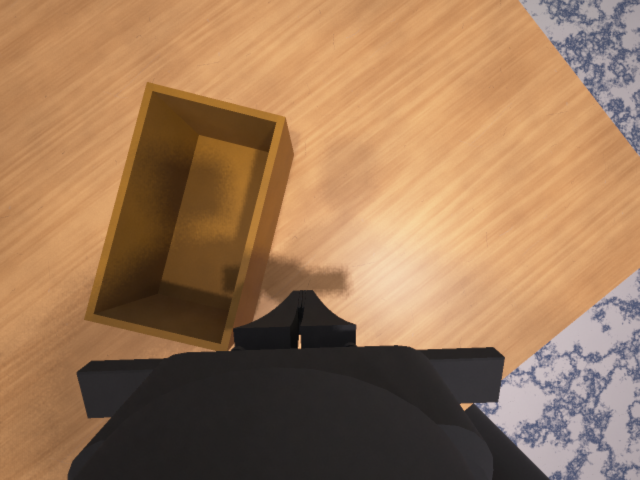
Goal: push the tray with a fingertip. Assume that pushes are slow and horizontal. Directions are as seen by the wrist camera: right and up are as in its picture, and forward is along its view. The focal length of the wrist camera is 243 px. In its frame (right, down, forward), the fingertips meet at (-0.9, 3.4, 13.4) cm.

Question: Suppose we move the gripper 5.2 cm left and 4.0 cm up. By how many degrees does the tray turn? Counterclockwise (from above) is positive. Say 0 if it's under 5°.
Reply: 0

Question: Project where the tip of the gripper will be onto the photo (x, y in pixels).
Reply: (208, 229)

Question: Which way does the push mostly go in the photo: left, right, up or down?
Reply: left

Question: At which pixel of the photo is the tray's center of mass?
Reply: (212, 222)

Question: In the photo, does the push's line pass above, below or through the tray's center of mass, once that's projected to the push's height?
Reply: Through it
